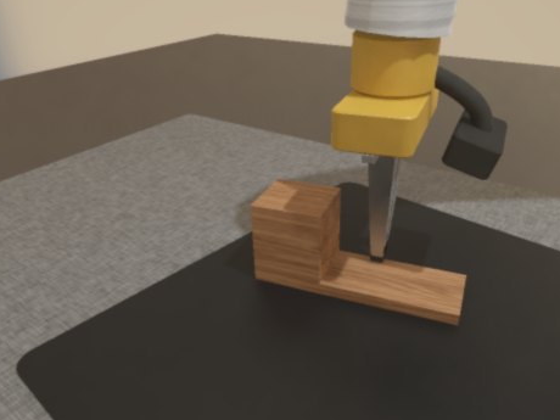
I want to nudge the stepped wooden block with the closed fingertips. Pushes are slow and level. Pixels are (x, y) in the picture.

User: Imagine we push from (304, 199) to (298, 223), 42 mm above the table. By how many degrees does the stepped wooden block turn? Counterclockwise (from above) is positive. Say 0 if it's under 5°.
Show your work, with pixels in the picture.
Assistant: In the picture, it goes mostly down.
The center of mass is at (315, 243). Projected to the push's height, it's at (315, 231).
The push's line passes left of the center of mass.
Pushing down, left of the center of mass, turns it counterclockwise.
Answer: 13
